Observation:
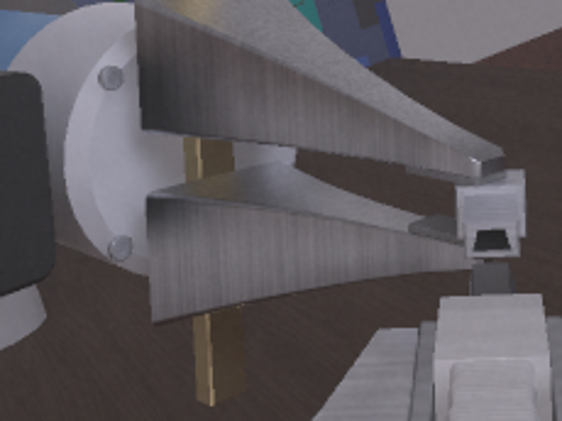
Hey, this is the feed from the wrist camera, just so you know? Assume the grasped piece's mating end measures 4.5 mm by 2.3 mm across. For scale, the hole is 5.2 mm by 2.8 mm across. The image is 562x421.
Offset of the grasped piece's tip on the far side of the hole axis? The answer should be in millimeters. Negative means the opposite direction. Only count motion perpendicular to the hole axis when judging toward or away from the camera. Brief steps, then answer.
Tip at (491, 274), hole at (491, 240)
Gap along the axis ≈ 55.9 mm
Pushed straight in, it lands at (489, 143)
Its miss has a component of 97.2 px to the near side
Scale that way ≈ 6.79 px/mm
Offset = 97.2 / 6.79 = 14.3 mm
Answer: -14.3

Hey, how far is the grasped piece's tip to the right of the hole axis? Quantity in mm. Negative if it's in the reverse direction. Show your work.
Tip at (491, 274), hole at (491, 240)
Gap along the axis ≈ 55.9 mm
Pushed straight in, it lands at (489, 143)
Its miss has a component of 0.7 px left
Scale that way ≈ 6.87 px/mm
Offset = 0.7 / 6.87 = 0.1 mm
Answer: -0.1
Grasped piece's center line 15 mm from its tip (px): (492, 337)
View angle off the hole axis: 17 degrees
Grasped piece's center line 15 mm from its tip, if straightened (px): (492, 337)
